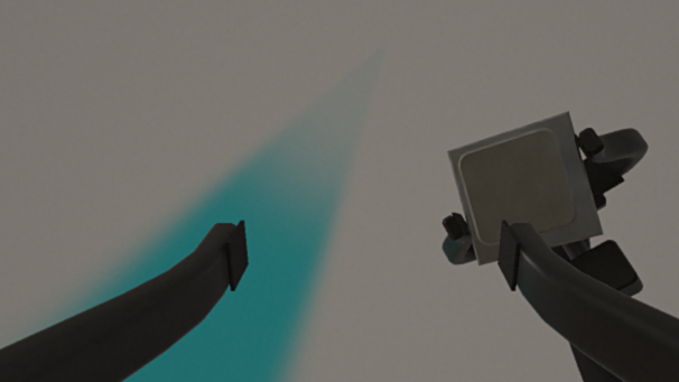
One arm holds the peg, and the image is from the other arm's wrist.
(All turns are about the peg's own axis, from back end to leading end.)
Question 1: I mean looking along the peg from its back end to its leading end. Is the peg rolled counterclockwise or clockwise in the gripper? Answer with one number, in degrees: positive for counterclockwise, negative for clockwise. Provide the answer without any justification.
16
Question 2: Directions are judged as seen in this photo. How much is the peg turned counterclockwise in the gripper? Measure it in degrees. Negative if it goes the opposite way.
-16
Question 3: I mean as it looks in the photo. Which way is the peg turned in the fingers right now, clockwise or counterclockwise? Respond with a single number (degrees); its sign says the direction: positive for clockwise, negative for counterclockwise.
16
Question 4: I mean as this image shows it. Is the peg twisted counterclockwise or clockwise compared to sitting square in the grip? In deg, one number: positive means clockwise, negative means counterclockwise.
16
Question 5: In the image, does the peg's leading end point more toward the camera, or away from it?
Toward
